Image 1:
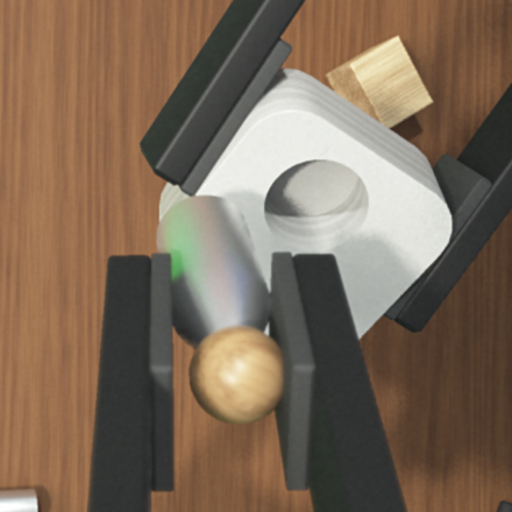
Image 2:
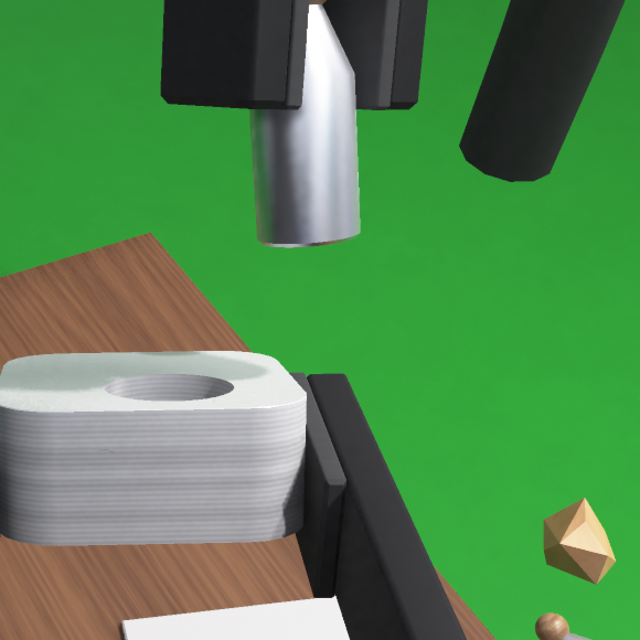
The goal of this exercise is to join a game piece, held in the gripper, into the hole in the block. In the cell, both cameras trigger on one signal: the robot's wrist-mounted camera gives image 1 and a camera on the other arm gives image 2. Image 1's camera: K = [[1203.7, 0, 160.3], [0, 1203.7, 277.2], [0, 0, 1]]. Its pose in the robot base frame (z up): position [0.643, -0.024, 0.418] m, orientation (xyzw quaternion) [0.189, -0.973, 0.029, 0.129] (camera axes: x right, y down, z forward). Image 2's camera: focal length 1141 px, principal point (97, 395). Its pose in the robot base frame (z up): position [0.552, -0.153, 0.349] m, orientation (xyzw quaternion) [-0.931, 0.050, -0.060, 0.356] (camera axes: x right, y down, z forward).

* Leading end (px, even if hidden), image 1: (201, 233)
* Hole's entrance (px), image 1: (316, 206)
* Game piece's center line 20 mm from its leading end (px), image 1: (222, 314)
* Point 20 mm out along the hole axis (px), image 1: (332, 276)
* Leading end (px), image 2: (308, 239)
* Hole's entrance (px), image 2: (168, 386)
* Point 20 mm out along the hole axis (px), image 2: (168, 222)
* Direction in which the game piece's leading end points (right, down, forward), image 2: [0.10, 0.96, 0.27]
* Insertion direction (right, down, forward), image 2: [0.02, 0.98, 0.22]
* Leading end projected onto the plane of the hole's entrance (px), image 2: (305, 374)
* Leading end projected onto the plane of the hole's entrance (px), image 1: (197, 175)
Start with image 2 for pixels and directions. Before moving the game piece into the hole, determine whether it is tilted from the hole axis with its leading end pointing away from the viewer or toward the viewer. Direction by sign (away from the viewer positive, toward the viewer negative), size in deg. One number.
4
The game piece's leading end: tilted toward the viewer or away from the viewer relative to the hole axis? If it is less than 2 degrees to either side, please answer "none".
Away
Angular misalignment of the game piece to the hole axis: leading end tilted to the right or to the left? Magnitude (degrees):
4 degrees right
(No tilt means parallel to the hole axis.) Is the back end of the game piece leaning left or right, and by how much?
Left, 4°
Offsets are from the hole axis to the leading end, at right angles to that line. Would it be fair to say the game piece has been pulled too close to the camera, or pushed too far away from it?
pushed
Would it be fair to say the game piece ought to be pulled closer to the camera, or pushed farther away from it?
pulled
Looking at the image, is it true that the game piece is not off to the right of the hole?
No
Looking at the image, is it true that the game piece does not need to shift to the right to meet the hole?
Yes
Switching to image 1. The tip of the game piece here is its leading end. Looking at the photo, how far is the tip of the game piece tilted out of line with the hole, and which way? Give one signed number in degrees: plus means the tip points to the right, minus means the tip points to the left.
-6°
